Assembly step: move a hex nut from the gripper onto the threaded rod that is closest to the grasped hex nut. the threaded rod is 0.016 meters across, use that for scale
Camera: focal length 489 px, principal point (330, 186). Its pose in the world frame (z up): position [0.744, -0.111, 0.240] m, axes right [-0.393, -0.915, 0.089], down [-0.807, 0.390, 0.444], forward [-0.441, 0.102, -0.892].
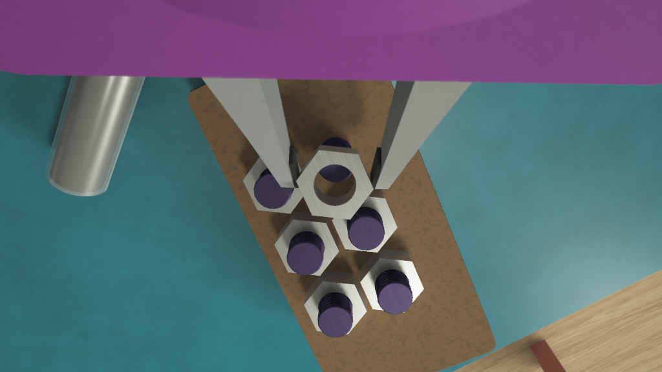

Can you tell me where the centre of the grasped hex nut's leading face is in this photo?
(334, 177)
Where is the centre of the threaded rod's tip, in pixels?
(335, 164)
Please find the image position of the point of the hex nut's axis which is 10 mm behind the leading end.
(334, 183)
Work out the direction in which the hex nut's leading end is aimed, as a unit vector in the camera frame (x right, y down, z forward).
[0.01, -0.23, 0.97]
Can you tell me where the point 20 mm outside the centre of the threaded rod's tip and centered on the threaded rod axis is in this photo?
(335, 174)
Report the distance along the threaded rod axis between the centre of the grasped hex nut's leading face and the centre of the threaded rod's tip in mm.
Can't tell exactly from nearly end-on: roughly 0 to 12 mm. A look from the side would help.
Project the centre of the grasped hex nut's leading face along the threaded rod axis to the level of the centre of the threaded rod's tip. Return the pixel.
(335, 176)
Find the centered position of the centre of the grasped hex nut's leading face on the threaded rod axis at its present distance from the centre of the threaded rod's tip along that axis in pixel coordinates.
(335, 165)
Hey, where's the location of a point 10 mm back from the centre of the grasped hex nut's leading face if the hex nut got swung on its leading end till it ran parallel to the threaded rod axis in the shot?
(334, 183)
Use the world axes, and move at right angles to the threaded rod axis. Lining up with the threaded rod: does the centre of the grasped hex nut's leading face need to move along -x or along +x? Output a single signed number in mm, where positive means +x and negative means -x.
4.5
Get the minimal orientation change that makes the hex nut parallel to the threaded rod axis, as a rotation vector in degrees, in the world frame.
[0, 0, 0]
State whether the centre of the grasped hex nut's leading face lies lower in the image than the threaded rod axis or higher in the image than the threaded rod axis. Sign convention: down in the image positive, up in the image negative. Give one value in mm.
5.2
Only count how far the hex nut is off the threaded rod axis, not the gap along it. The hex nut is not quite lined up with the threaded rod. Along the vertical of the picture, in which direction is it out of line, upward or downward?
Downward
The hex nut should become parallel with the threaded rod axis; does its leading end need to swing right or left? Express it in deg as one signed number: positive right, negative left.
0
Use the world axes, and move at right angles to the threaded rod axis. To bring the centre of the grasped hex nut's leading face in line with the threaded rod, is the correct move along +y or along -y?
-y
